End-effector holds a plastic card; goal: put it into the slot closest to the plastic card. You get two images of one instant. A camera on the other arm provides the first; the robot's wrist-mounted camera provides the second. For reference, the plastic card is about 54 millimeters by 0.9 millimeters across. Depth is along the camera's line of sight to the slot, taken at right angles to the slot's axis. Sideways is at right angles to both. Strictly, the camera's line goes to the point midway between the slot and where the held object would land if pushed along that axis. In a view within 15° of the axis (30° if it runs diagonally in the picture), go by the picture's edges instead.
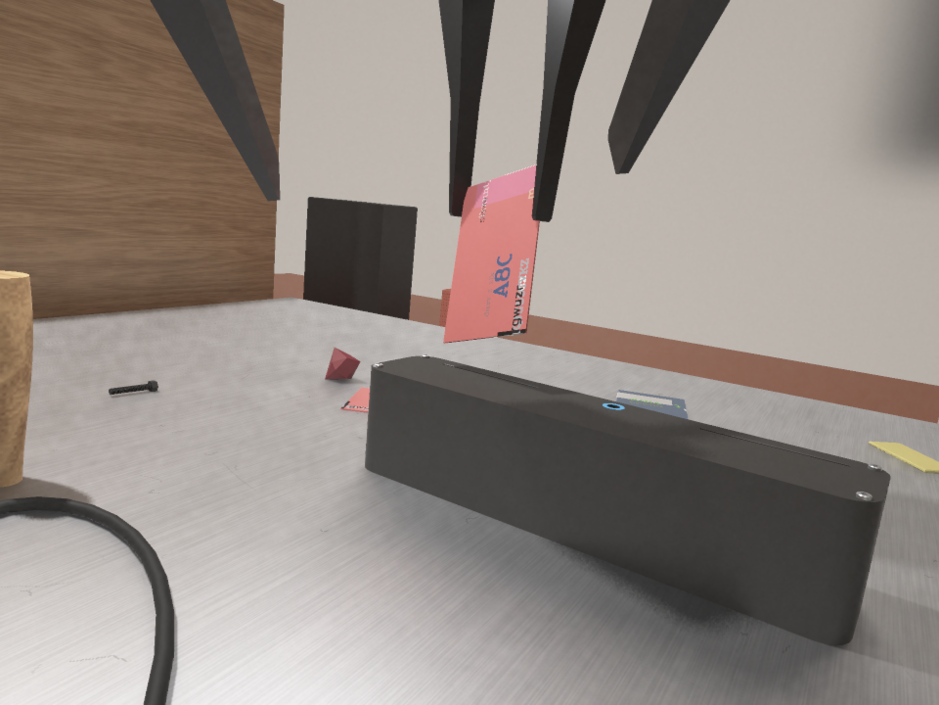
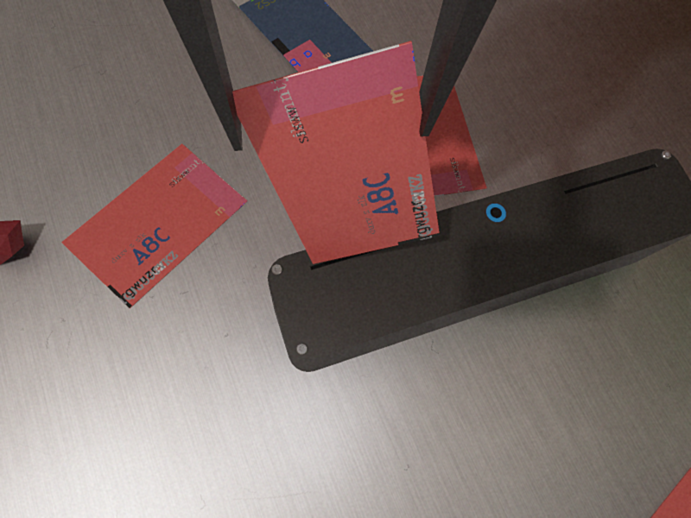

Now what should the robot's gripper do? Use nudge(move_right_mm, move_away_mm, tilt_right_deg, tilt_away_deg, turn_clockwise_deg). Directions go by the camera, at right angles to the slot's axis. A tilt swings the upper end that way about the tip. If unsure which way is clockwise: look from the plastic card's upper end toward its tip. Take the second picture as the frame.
nudge(-2.6, 5.6, 23, -10, -12)

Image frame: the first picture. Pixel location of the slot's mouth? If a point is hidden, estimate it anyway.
[488, 375]

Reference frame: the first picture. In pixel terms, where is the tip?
[482, 338]

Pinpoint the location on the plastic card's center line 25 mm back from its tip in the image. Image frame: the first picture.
[489, 289]

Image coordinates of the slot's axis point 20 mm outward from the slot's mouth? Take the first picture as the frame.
[492, 334]

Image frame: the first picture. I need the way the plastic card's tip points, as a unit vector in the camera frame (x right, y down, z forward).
[-0.13, 0.96, -0.24]

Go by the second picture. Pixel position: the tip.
[375, 249]

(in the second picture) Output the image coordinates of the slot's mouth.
[368, 250]

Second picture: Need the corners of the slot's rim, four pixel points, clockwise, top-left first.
[312, 265], [420, 233], [422, 236], [313, 269]

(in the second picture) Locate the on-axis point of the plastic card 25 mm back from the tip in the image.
[362, 210]

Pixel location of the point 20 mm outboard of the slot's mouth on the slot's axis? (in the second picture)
[374, 234]

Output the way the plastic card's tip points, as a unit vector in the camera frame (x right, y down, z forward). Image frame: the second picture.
[0.24, 0.58, 0.78]

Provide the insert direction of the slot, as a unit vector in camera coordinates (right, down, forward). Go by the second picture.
[-0.08, 0.33, 0.94]

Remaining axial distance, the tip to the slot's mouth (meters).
0.0185 m

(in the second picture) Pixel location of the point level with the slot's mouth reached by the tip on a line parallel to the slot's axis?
[369, 263]

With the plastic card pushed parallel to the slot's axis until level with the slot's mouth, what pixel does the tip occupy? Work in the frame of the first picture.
[478, 376]

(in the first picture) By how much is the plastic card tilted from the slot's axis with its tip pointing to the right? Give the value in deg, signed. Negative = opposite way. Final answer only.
-2

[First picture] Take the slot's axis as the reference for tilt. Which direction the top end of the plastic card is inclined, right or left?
It is inclined to the right.

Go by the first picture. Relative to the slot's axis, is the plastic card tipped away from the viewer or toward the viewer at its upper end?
away

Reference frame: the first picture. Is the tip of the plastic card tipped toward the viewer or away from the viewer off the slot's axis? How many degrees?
25° toward
